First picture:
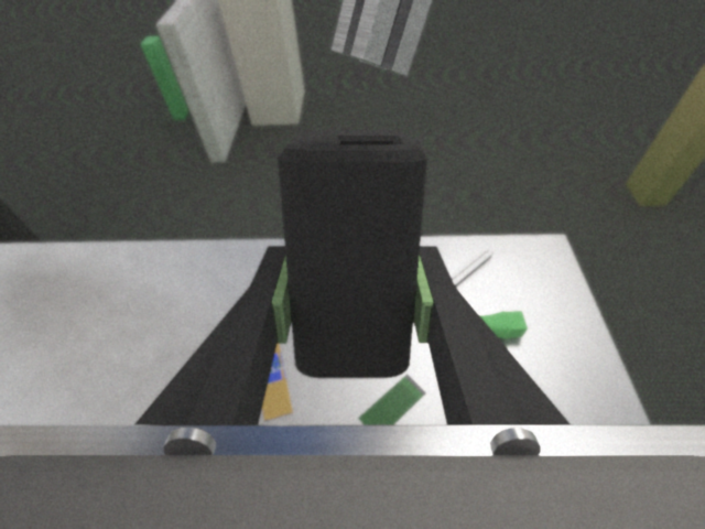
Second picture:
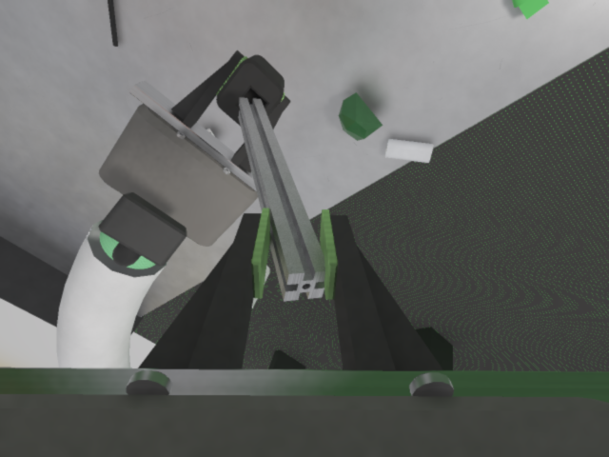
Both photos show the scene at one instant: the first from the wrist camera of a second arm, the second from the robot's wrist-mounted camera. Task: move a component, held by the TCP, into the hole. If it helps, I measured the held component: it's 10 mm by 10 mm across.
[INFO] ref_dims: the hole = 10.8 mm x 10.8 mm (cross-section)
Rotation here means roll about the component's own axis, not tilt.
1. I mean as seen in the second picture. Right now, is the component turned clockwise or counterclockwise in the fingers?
Clockwise
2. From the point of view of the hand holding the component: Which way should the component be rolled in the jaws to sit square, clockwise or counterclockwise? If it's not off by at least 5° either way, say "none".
Counterclockwise
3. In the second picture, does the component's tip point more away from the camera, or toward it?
Away
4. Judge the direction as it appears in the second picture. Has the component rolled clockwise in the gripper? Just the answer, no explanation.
Yes
